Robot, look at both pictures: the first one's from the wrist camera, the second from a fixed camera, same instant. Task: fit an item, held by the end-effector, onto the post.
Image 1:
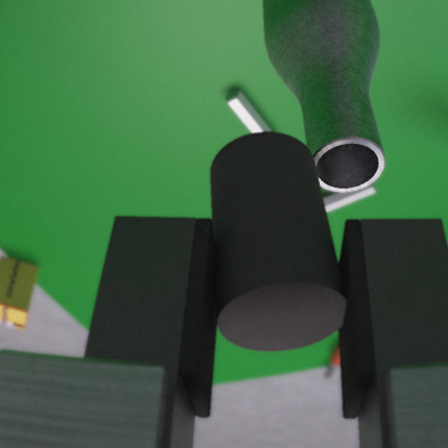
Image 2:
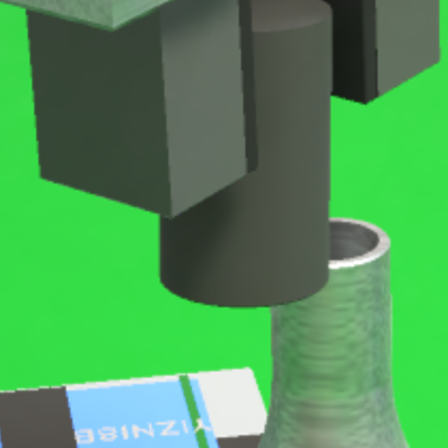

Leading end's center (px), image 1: (262, 171)
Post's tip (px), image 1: (347, 166)
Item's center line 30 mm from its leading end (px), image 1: (282, 313)
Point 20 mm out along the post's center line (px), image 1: (363, 254)
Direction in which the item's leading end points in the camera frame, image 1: [-0.11, -0.68, 0.72]
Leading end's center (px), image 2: (244, 278)
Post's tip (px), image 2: (329, 240)
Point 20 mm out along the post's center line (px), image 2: (327, 79)
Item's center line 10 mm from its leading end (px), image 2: (244, 194)
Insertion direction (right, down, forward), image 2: [0.00, 0.92, 0.38]
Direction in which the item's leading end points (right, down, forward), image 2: [-0.02, 0.95, 0.32]
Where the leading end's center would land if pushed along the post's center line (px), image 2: (244, 285)
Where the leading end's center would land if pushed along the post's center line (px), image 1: (262, 167)

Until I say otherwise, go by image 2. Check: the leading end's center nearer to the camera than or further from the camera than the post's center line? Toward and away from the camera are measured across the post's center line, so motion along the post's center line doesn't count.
Nearer

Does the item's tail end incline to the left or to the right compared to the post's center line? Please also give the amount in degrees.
Right, 1°

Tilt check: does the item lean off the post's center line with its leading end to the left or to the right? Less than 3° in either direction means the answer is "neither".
neither

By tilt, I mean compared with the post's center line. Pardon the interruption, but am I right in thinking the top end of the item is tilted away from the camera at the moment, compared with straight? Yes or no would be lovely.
Yes

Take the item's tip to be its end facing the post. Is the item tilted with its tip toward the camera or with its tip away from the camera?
It's tilted 4° with its tip toward the camera.

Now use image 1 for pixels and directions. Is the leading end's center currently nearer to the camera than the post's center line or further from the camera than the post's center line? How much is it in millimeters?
Nearer, 2.2 mm
